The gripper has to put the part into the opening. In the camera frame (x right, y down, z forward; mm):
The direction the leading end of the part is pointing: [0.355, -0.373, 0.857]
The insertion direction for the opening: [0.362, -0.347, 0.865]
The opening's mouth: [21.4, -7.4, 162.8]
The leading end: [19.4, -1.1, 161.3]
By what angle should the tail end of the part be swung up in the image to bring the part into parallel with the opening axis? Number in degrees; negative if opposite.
2

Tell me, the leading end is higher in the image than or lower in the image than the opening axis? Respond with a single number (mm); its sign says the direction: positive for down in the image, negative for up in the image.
5

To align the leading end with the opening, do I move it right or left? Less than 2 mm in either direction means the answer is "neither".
neither

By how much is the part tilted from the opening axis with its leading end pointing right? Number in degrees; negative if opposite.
0
